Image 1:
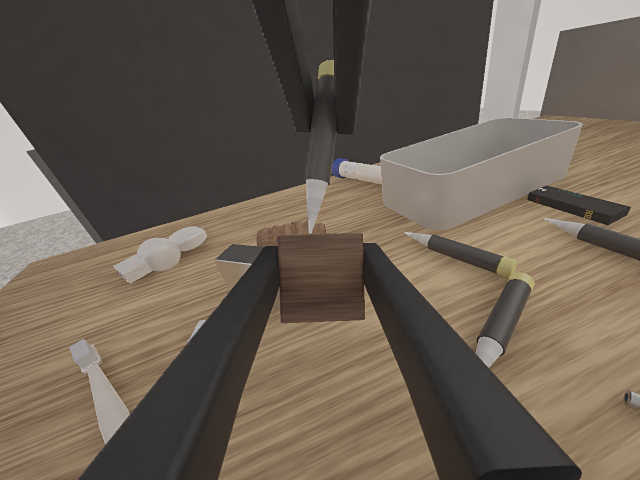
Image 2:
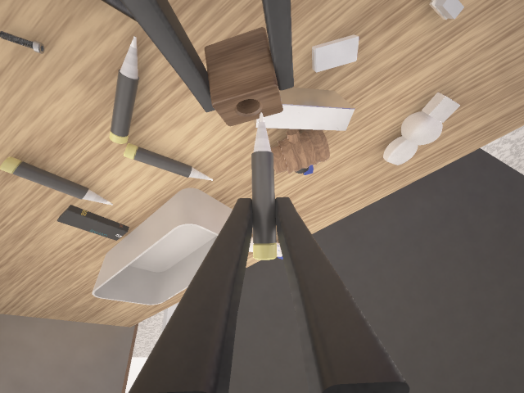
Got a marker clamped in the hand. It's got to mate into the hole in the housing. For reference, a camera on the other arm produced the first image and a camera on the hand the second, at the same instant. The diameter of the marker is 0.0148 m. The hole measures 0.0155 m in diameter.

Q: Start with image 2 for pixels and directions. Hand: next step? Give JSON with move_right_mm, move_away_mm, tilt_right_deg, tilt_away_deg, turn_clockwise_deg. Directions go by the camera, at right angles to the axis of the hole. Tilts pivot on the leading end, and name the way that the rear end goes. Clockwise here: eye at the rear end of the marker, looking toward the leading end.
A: {"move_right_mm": -7.7, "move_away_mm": -7.4, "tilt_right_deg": 9, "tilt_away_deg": -4, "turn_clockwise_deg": 0}

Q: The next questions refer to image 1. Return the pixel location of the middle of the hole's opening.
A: [321, 233]

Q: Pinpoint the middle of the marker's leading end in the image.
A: [310, 233]

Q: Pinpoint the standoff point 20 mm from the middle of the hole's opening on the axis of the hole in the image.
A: [320, 196]

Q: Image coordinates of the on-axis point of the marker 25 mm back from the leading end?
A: [315, 189]

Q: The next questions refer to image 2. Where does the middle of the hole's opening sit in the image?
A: [248, 108]

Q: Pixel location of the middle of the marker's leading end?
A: [261, 113]

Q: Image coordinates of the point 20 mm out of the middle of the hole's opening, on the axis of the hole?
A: [253, 136]

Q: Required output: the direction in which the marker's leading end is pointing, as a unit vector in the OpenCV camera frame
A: [-0.03, -0.99, 0.14]

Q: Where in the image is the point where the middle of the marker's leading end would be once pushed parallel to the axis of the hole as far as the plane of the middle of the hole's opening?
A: [261, 112]

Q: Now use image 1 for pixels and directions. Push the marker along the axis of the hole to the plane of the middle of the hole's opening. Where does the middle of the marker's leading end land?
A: [310, 234]

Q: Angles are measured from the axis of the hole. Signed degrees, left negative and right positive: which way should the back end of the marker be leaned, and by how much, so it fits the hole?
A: -9°

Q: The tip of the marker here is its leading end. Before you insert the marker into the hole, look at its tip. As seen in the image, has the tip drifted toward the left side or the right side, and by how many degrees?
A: The left side, 9 degrees
